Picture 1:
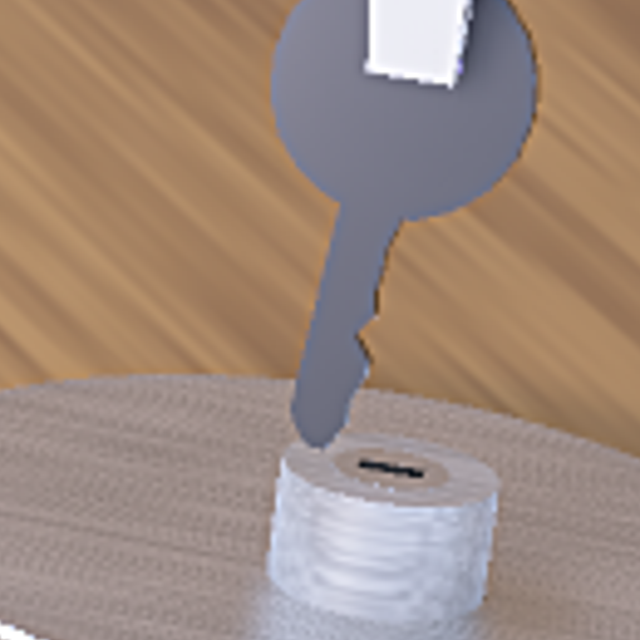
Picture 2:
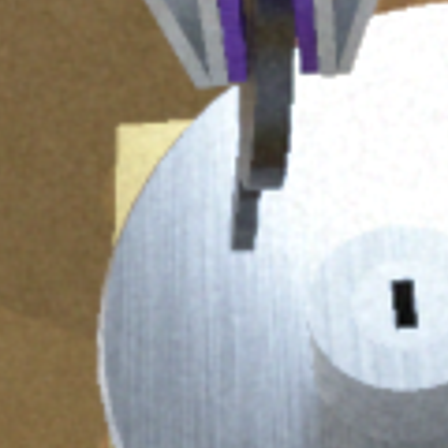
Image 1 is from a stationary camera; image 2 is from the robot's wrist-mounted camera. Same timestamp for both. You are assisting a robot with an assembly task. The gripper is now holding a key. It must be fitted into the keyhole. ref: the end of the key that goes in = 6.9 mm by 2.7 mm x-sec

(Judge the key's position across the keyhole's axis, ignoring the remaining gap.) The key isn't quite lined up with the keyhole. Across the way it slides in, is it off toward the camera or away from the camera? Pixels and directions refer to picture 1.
toward

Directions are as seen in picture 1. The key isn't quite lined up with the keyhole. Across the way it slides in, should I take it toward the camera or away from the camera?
away

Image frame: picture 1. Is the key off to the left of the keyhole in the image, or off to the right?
It's off to the left.

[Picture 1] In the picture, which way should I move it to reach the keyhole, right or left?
right

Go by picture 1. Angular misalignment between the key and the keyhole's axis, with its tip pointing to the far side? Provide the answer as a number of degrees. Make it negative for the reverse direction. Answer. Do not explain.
-7.4

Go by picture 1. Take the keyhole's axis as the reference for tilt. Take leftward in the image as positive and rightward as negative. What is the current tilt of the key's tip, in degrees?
6.0°
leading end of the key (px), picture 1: (316, 446)
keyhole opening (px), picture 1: (391, 469)
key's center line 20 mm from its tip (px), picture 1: (362, 258)
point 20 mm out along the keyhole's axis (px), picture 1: (415, 292)
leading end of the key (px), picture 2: (241, 244)
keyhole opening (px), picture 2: (404, 303)
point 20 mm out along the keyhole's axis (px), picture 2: (402, 207)
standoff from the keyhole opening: 7.5 mm
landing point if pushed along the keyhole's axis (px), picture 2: (246, 278)
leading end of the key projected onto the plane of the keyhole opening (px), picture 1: (307, 514)
